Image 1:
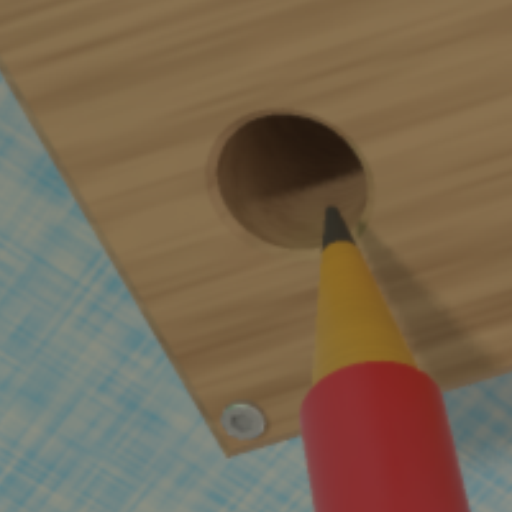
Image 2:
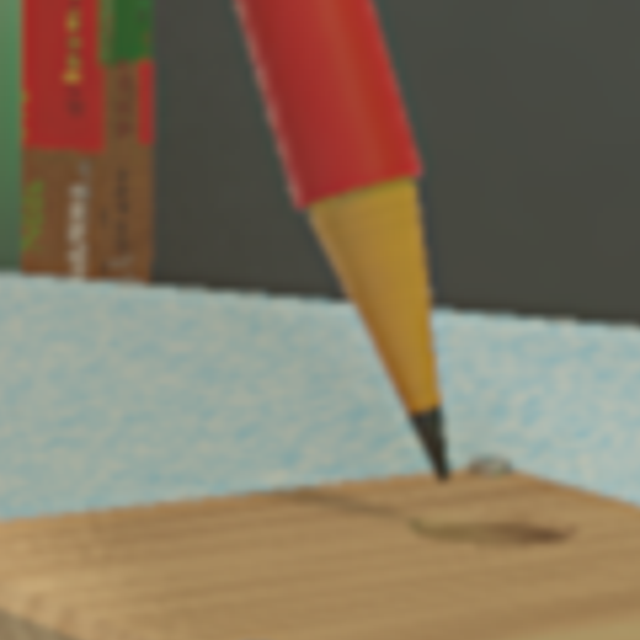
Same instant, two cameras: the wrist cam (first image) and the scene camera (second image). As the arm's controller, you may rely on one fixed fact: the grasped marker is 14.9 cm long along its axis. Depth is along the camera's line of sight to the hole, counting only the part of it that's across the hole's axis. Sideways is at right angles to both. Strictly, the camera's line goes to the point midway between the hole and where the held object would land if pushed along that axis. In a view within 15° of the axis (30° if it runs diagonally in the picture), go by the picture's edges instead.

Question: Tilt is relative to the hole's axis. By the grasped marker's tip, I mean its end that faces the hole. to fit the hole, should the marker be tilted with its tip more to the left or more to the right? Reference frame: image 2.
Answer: left

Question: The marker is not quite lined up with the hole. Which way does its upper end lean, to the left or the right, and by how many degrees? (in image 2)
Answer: To the left, 18°

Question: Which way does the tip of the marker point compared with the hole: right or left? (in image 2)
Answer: Right

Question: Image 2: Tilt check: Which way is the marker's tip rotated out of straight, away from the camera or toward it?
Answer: The tip is rotated 11° toward the camera.

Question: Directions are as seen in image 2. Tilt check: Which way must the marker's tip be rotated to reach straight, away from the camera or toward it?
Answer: The tip must be rotated 11° away from the camera.

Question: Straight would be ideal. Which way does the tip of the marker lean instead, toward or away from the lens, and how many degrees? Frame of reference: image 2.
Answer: Toward the lens, 11°

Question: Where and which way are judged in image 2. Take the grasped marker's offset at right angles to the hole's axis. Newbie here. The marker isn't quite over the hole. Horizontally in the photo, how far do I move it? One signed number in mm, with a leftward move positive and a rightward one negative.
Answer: -5.1 mm

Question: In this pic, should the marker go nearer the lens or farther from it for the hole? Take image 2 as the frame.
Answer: Farther
